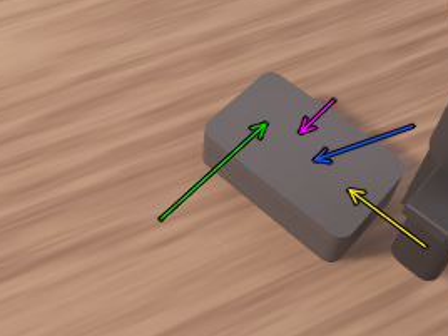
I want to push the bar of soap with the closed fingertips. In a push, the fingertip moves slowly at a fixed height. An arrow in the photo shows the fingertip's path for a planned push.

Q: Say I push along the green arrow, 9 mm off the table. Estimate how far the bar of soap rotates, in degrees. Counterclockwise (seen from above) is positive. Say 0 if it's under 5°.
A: -45
